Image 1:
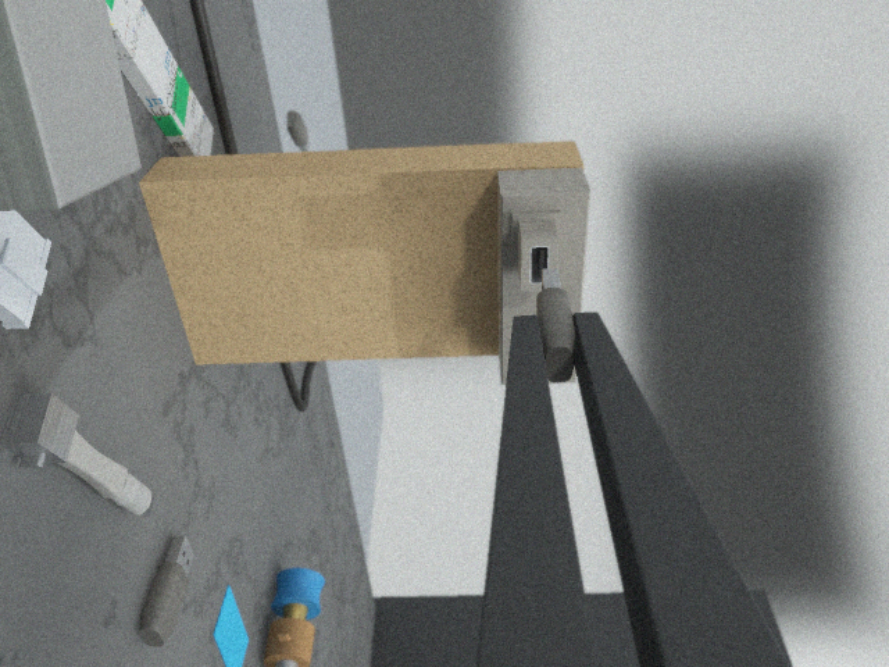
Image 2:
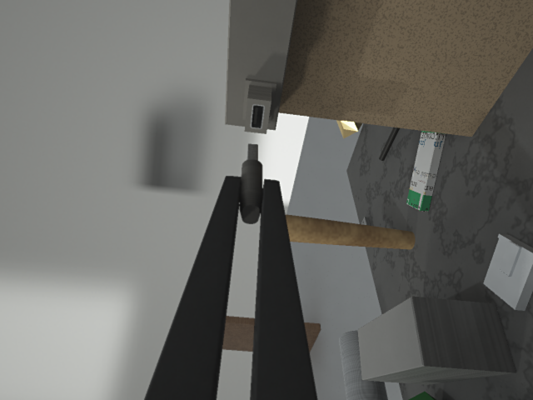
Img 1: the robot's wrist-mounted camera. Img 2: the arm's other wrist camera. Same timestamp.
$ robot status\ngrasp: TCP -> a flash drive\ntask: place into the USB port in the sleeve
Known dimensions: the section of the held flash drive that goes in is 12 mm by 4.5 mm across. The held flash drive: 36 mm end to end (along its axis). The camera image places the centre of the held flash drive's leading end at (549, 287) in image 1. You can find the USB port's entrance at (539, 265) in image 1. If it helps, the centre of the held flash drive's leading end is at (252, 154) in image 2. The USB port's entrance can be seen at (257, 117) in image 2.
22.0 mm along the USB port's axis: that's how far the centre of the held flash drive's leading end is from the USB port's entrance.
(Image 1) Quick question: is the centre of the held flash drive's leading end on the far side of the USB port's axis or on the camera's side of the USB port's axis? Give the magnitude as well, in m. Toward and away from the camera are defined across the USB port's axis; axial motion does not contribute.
0.005 m to the camera's side

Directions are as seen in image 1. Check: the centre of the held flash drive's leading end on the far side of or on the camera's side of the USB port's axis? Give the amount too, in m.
0.005 m to the camera's side

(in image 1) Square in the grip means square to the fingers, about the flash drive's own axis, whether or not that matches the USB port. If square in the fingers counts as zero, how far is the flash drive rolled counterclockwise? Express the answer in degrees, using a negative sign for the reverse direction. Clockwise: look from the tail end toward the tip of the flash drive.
0.0

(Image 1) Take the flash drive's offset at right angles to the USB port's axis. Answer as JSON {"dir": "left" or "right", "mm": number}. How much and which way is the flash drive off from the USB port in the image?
{"dir": "right", "mm": 2}

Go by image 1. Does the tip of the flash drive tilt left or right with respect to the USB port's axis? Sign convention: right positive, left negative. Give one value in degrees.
2.4

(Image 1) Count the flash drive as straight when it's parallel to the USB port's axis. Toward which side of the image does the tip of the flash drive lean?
Right
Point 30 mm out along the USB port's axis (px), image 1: (549, 319)
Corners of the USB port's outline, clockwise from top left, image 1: (531, 247), (548, 247), (546, 282), (530, 282)
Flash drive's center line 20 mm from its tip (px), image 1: (554, 327)
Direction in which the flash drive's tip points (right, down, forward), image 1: [0.06, -0.58, 0.82]
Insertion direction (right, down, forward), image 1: [0.01, -0.58, 0.82]
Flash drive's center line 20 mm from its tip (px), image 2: (251, 185)
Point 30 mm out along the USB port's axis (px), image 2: (253, 156)
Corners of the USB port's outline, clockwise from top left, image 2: (253, 105), (263, 106), (261, 128), (251, 127)
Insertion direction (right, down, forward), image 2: [0.03, -0.73, 0.69]
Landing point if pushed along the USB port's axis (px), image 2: (254, 126)
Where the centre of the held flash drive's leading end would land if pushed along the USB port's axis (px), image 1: (542, 249)

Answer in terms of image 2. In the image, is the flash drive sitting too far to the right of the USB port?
No
